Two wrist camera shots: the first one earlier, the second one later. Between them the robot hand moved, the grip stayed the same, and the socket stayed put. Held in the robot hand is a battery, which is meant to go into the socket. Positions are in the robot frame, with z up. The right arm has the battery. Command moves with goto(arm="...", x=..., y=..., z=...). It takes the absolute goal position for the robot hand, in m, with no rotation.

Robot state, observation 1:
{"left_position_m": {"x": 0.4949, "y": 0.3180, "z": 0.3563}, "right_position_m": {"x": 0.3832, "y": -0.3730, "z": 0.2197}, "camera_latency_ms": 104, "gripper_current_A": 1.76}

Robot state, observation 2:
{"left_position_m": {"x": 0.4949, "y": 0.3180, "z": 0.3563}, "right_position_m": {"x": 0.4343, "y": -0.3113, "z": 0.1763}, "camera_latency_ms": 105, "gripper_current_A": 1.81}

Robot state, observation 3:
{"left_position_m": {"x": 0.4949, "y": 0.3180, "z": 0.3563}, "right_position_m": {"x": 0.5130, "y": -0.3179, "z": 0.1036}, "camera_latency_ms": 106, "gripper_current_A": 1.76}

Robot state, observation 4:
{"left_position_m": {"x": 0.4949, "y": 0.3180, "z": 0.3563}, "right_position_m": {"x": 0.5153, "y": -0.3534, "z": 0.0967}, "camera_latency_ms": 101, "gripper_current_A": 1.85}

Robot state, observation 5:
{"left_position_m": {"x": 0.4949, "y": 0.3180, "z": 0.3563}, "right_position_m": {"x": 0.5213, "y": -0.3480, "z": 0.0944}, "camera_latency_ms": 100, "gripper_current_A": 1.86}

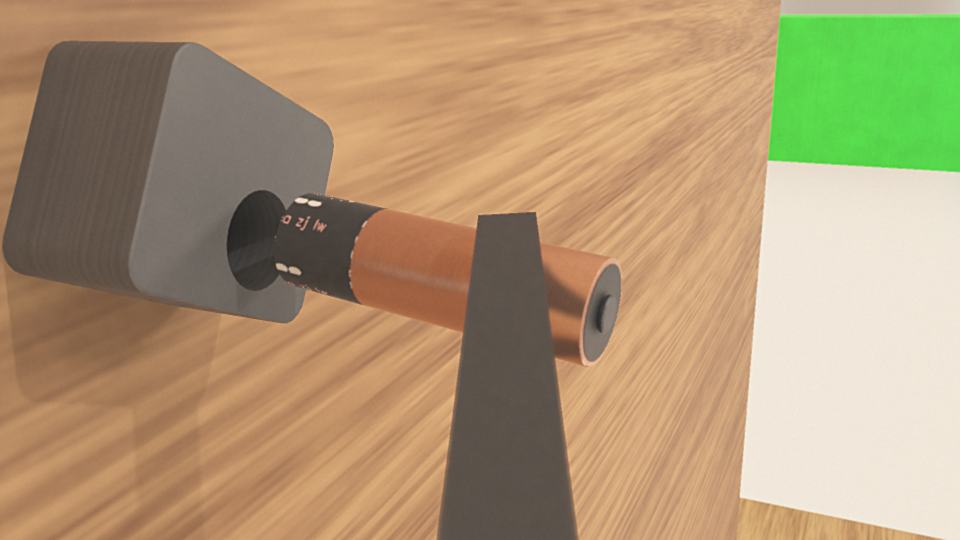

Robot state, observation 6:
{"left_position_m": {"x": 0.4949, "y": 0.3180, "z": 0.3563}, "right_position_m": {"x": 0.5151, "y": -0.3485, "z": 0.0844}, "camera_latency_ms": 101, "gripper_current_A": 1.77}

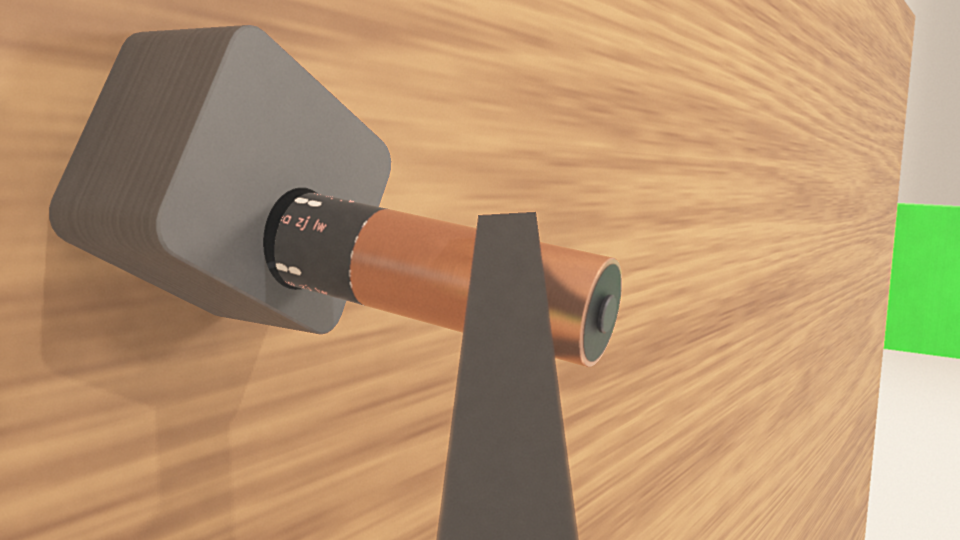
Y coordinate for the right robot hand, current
-0.3485 m
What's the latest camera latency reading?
101 ms
